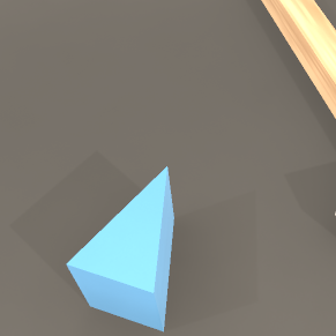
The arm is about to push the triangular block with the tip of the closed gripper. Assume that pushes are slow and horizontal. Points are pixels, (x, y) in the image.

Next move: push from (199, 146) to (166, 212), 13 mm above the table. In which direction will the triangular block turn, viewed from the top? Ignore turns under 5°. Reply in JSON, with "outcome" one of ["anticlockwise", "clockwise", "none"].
{"outcome": "none"}
